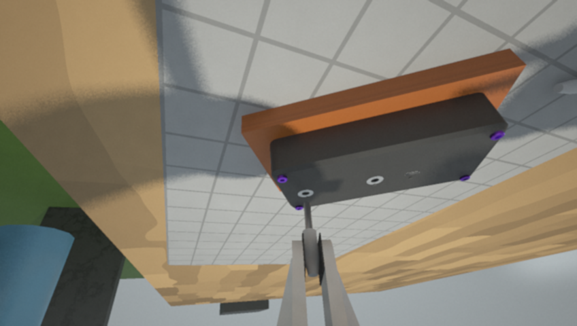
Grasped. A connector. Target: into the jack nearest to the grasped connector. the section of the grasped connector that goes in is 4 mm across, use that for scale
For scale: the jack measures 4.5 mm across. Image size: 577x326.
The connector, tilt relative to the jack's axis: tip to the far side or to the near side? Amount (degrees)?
11 deg to the far side
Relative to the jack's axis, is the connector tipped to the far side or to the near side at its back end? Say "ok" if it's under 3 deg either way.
near side
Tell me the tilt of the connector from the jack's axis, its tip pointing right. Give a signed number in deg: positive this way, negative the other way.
2
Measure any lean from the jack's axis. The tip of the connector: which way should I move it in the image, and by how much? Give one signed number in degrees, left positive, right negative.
2°
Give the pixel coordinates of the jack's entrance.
(305, 193)
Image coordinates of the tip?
(306, 202)
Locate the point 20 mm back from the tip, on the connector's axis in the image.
(309, 235)
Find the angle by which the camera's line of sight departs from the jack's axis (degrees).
64
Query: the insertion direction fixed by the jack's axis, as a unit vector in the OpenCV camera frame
[-0.09, -0.83, 0.55]
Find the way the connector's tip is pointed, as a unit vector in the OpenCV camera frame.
[-0.02, -0.72, 0.70]
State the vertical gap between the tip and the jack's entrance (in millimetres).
5.1
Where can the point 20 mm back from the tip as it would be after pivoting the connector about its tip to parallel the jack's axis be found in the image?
(311, 237)
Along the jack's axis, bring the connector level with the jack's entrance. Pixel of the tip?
(305, 194)
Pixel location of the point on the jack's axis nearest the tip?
(306, 201)
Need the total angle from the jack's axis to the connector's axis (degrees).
11
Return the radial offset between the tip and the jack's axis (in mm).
2.0
